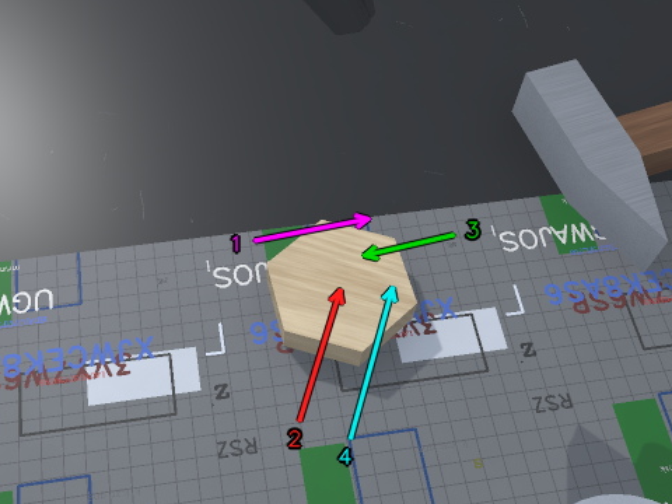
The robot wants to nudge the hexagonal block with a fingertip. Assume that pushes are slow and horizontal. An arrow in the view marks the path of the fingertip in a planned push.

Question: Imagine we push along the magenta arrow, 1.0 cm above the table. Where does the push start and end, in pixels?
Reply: From (255, 240) to (368, 218)

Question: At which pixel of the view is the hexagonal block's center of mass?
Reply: (339, 291)

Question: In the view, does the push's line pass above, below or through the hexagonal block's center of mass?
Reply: Above it

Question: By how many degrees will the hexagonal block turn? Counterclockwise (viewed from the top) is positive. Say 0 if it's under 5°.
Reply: -20
